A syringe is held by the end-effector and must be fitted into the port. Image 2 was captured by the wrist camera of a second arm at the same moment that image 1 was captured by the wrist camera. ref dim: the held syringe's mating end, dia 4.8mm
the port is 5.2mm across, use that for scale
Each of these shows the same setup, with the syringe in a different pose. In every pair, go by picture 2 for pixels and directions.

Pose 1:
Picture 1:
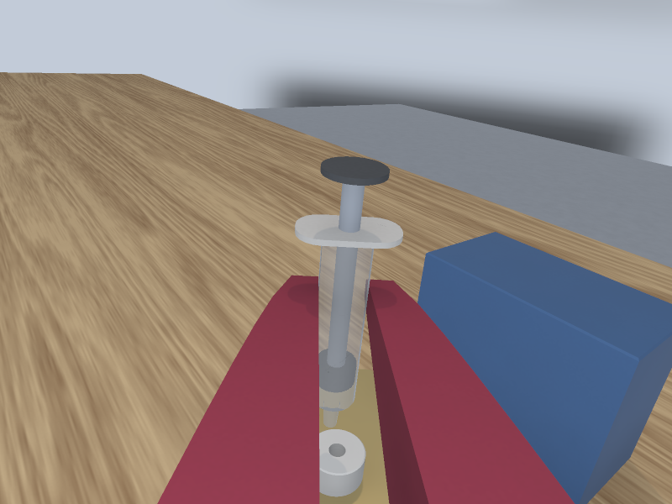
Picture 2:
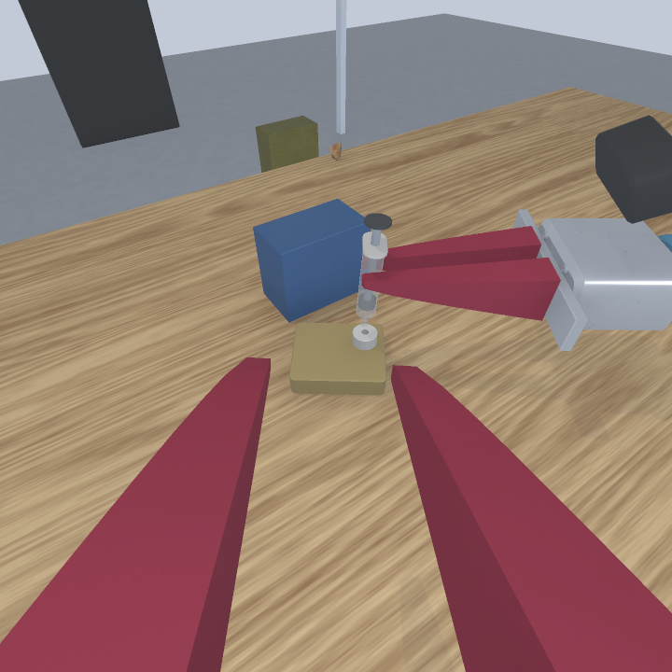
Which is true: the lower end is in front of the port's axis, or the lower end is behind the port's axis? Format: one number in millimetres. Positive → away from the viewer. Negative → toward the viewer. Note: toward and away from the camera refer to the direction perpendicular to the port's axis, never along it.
-2.9
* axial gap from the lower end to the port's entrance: 9.9 mm

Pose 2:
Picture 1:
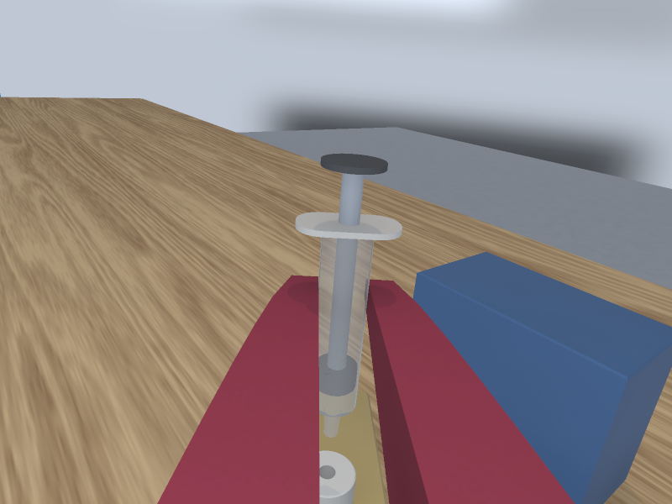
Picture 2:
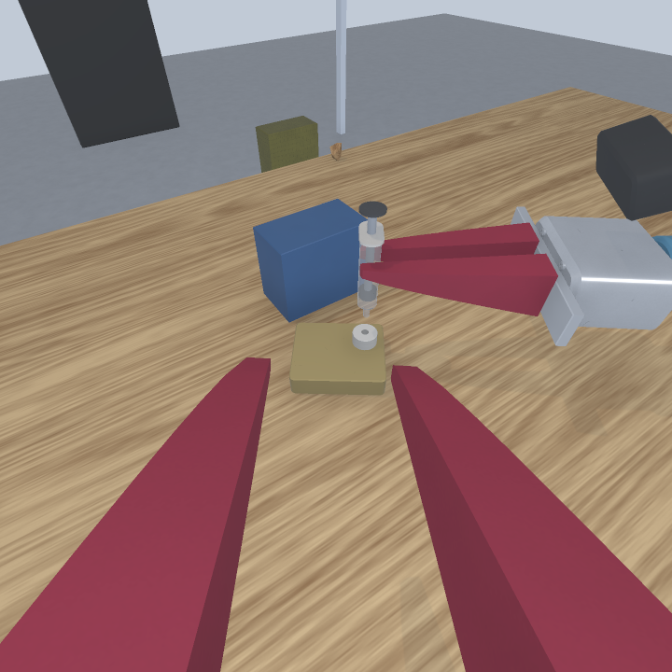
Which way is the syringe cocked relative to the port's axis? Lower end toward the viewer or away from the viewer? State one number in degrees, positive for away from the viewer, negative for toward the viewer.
0
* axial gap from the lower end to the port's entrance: 15.4 mm

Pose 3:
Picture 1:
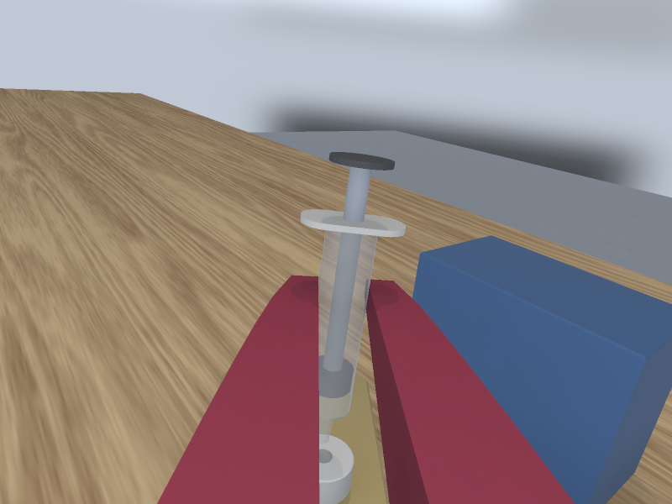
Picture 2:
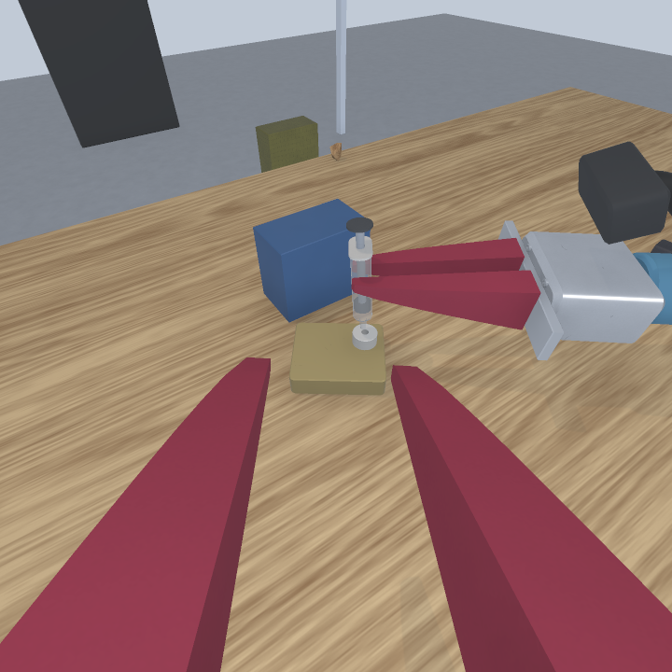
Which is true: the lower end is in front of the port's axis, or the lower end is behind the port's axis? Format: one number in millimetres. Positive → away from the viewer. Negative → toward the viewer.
-0.9
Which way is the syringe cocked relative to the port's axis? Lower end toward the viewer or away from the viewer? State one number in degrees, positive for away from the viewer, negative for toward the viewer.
-2
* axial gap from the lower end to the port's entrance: 4.7 mm

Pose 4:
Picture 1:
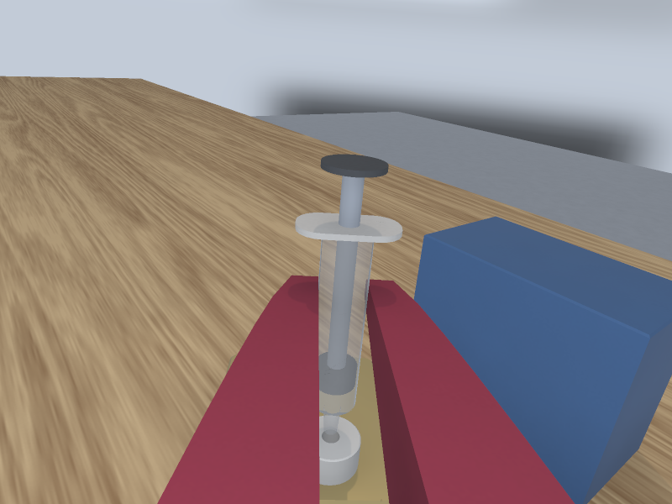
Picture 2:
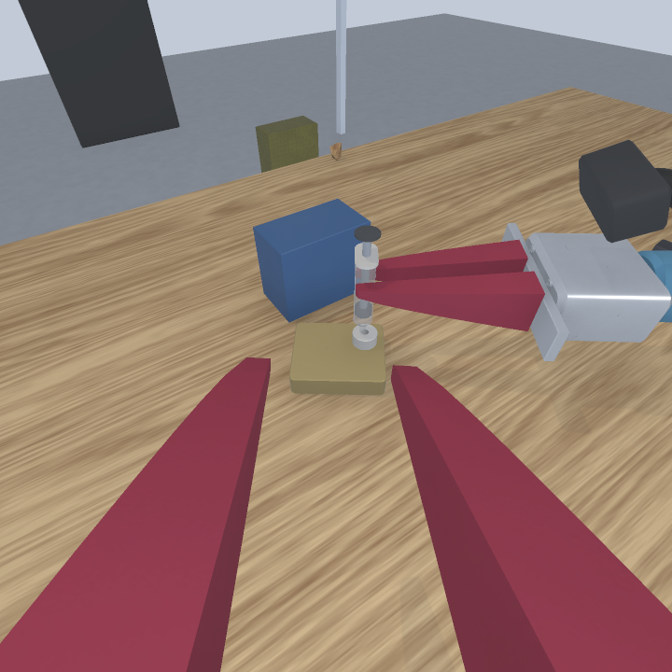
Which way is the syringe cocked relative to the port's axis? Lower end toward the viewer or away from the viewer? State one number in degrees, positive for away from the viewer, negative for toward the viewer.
0
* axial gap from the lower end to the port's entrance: 0.4 mm
